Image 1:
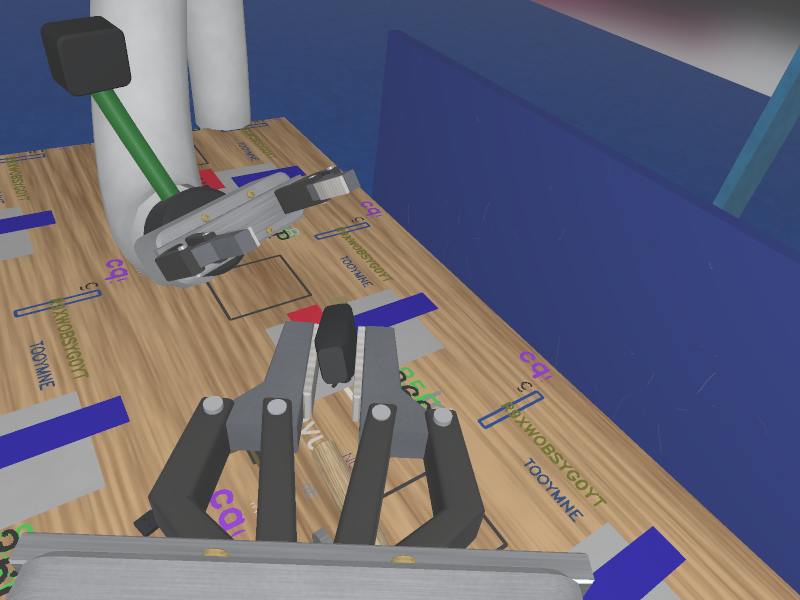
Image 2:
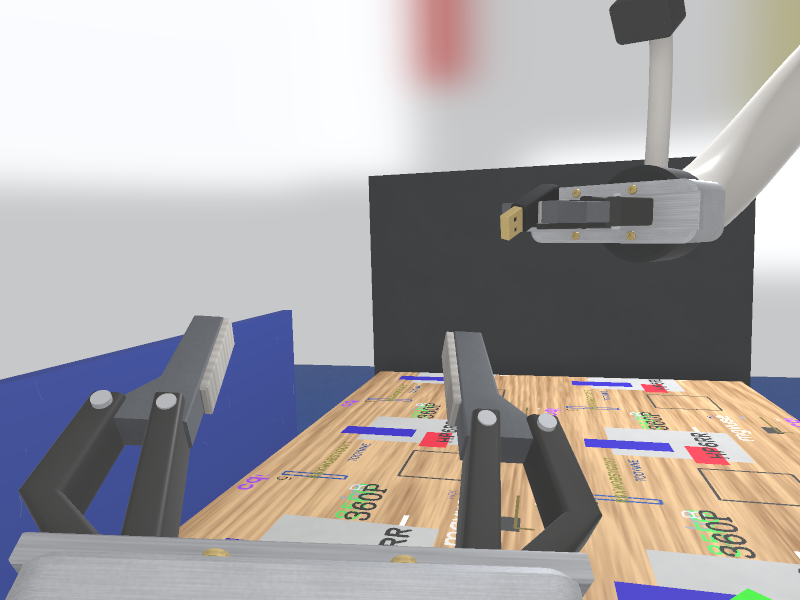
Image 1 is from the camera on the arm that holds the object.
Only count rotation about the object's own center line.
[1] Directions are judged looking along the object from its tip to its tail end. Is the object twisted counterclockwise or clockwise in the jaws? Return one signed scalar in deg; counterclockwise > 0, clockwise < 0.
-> -14
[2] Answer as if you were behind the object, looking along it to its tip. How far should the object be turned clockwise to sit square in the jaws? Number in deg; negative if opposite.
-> +14
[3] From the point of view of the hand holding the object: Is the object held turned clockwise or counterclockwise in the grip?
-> counterclockwise
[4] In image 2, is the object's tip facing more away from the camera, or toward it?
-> toward
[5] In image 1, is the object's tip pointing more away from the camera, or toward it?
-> away
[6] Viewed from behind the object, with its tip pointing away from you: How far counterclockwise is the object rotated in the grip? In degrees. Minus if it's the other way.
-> +14
